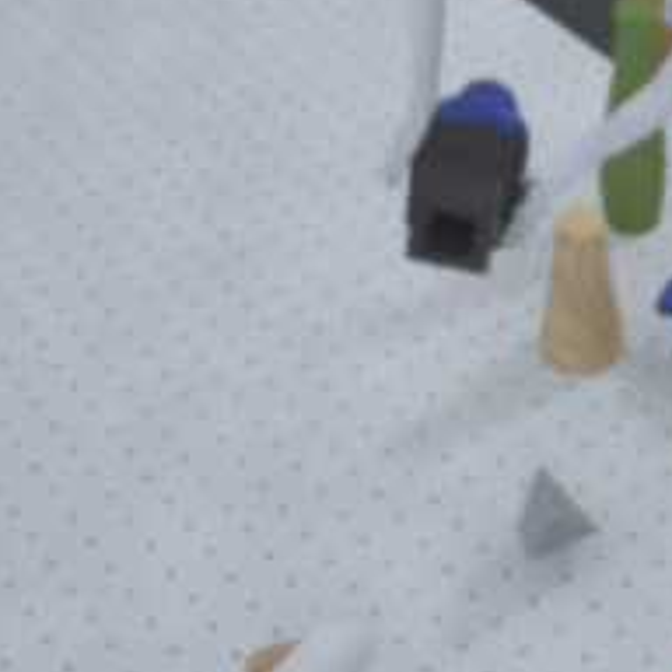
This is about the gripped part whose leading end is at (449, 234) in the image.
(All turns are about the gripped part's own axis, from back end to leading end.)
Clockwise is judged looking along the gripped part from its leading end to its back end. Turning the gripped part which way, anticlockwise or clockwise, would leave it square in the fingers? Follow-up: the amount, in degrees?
18° clockwise
